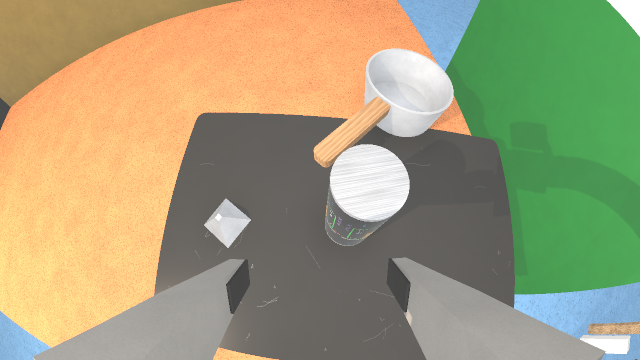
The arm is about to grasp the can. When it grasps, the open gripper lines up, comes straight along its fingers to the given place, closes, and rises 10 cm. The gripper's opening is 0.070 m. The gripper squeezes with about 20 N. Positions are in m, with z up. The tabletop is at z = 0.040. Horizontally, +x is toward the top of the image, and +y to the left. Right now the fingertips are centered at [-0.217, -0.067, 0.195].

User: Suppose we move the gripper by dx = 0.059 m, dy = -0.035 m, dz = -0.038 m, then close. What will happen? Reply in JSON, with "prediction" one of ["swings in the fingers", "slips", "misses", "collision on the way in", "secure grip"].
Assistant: {"prediction": "secure grip"}

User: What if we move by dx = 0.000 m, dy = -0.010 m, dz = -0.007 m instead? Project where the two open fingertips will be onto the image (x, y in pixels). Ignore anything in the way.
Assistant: [270, 273] and [401, 269]

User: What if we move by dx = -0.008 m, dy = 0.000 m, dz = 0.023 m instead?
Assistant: [234, 288] and [402, 286]

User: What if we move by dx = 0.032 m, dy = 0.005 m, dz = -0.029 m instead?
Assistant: [256, 223] and [365, 223]

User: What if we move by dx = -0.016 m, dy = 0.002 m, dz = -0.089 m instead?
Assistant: [274, 292] and [357, 291]
